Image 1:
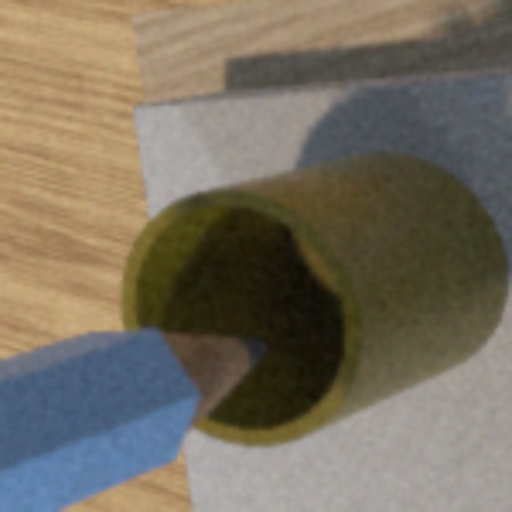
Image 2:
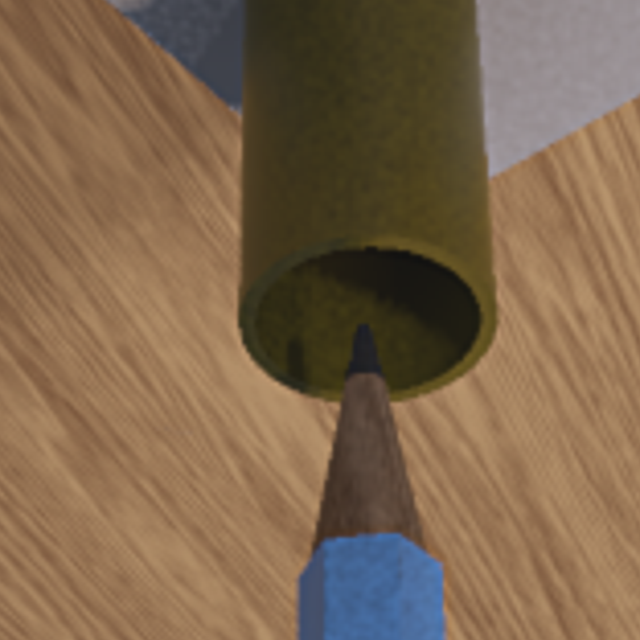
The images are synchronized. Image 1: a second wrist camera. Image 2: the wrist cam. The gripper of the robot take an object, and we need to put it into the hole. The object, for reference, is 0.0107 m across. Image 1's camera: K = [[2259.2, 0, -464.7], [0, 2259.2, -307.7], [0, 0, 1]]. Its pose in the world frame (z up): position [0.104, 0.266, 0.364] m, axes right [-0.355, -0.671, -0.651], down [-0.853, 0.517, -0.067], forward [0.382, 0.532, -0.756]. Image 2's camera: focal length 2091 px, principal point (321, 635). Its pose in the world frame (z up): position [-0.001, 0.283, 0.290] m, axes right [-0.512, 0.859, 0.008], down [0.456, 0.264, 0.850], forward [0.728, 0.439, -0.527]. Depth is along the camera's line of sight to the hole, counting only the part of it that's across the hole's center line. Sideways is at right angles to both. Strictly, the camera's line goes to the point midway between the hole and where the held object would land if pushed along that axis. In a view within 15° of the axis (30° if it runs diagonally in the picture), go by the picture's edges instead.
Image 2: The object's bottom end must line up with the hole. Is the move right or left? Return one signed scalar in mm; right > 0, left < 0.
+0.4
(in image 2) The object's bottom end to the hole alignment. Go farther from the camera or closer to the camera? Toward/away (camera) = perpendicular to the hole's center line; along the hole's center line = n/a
farther
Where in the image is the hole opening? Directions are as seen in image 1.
(237, 317)
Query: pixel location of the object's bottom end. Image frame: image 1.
(260, 347)
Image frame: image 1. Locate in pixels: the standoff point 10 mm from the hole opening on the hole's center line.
(185, 334)
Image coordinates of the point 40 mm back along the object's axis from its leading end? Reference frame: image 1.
(22, 435)
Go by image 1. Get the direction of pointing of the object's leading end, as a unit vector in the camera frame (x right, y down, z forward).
[0.65, 0.07, 0.76]
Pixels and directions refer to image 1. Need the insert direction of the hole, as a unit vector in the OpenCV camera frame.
[0.65, 0.07, 0.76]
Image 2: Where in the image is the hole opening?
(368, 324)
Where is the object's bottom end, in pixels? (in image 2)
(363, 328)
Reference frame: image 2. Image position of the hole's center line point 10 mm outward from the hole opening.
(370, 421)
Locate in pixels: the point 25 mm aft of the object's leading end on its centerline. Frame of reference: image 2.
(370, 591)
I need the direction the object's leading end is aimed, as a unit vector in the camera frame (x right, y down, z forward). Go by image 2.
[-0.01, -0.85, 0.53]
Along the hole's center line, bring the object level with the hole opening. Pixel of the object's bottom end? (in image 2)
(362, 293)
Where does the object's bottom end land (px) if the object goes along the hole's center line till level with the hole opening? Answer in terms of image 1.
(277, 340)
